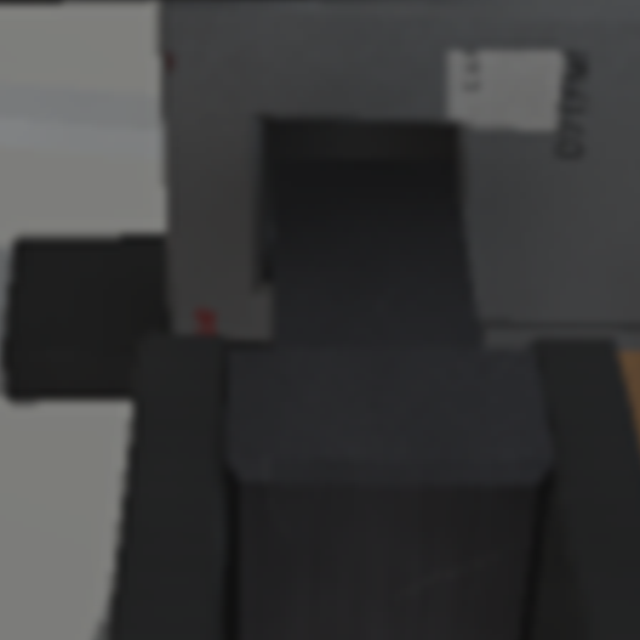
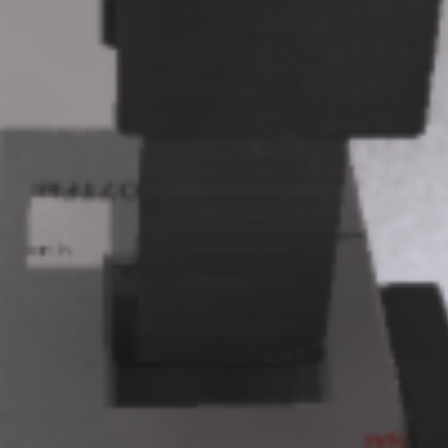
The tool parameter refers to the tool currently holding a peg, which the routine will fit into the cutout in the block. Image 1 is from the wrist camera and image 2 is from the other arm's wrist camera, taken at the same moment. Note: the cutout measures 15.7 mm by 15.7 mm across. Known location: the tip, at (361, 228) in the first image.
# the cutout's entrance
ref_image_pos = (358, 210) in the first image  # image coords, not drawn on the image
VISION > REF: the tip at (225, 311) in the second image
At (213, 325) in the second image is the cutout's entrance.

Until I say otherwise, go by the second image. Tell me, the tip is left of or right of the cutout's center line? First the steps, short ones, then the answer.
Tip at (225, 311), cutout at (213, 325)
Gap along the axis ≈ 1.2 mm
Pushed straight in, it lands at (224, 322)
Its miss has a component of 10.8 px right
Scale that way ≈ 12.79 px/mm
Offset = 10.8 / 12.79 = 0.8 mm
=> Right
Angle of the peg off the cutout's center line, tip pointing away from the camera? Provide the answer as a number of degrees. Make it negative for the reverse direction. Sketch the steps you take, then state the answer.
Tip at (225, 311)
10 mm back along its center line: (232, 209)
If it were straight, that would be at (233, 217)
The difference has a component of 8.0 px farther from the camera
At about 8.91 px/mm, that's 8.0 / 8.91 = 0.9 mm
Its back end leans asin(0.9 / 10) = 5° that way, so its tip points closer to the camera
=> -5
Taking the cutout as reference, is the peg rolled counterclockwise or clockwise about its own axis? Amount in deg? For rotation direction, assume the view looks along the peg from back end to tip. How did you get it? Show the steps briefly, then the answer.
Across its tip, its midline runs from (146, 310) to (304, 311)
Matched to the cutout, that would run from (146, 312) to (303, 310)
So it's rolled about 2° clockwise
=> 2° clockwise
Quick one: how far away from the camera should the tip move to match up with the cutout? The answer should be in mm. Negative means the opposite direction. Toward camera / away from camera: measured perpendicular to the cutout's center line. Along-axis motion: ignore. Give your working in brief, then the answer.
The second image: tip at (225, 311), cutout at (213, 325)
The first image: tip at (361, 228), cutout at (358, 210)
Let g be the gap along the axis, d the offset away from the second image's camera, and s the offset to the right in the second image
s ≈ 0.8 mm
In the second image it looks 1.1 mm out along the axis: 0.7 g + 0.72 d = 1.1
In the first image it looks 0.4 mm across the axis (right is positive): 1.0 d - 0.03 s = 0.4
Solving: g = 1.1 mm, d = 0.4 mm
=> -0.4
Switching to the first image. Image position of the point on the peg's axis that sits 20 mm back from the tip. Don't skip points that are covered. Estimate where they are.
(370, 378)
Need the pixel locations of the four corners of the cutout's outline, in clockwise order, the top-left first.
(257, 121), (461, 128), (454, 295), (260, 288)
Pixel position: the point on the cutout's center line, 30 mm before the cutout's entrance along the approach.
(331, 444)
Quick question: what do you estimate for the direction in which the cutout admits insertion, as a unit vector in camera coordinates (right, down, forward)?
[0.10, -0.34, 0.93]
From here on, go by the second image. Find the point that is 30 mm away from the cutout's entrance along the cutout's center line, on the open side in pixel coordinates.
(235, 9)
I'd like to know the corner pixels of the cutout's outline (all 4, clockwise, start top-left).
(111, 257), (302, 255), (324, 397), (113, 401)
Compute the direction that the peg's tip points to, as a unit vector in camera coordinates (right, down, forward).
[0.00, 0.92, 0.40]
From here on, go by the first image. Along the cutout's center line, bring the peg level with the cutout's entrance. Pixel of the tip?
(362, 220)
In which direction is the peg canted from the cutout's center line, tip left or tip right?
Left
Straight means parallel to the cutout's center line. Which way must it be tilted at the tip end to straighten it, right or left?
right
